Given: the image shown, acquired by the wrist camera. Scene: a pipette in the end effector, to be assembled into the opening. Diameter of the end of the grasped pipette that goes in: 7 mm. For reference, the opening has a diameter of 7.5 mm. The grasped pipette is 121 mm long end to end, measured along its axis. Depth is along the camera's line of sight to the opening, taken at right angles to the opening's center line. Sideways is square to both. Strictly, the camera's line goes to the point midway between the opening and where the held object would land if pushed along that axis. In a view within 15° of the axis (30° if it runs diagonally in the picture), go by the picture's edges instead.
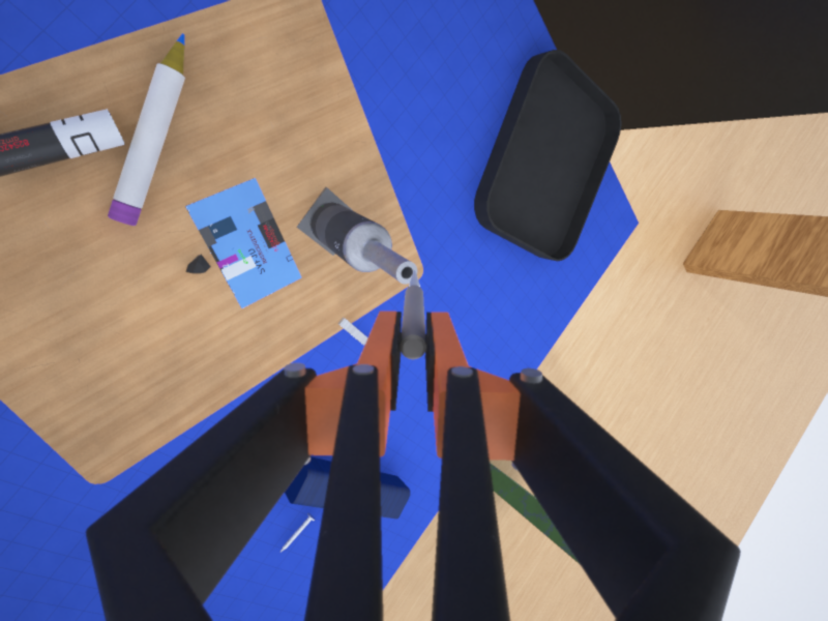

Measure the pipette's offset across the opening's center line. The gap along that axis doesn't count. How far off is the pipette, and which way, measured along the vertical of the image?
3 mm toward the top
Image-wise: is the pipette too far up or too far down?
Too far up
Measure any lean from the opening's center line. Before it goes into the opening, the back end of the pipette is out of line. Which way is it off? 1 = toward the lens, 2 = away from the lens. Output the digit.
1
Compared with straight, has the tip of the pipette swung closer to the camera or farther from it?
farther
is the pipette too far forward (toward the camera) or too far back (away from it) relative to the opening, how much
too far back, 4 mm
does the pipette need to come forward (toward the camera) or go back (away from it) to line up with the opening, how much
forward, 4 mm
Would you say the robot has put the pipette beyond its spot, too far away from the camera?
Yes
